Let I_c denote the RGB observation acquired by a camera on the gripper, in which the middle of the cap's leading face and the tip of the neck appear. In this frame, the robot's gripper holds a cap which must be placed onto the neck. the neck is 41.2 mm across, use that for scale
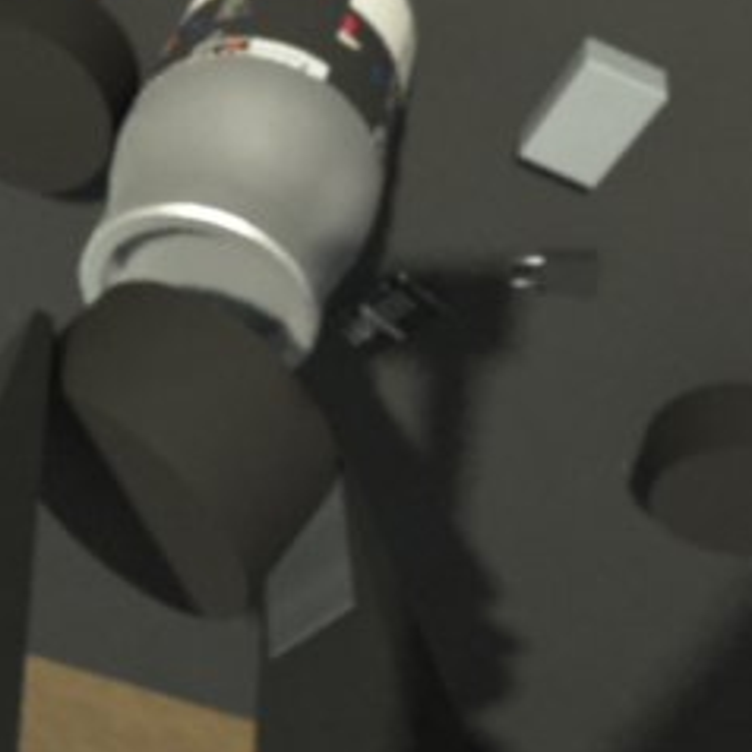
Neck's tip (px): [195, 308]
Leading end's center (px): [208, 400]
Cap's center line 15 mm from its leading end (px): [147, 466]
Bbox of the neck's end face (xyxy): [83, 213, 311, 389]
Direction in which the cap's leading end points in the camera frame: [0.60, -0.61, 0.52]
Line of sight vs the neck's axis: 46 degrees
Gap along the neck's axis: 17.8 mm
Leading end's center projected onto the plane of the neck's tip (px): [236, 321]
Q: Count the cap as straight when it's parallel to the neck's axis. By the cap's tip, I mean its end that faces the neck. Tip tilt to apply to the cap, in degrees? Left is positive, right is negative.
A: +20°
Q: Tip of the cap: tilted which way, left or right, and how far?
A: 20° to the right
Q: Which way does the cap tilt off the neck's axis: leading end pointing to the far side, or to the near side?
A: Near side
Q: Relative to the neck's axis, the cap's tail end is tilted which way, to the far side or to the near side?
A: Far side
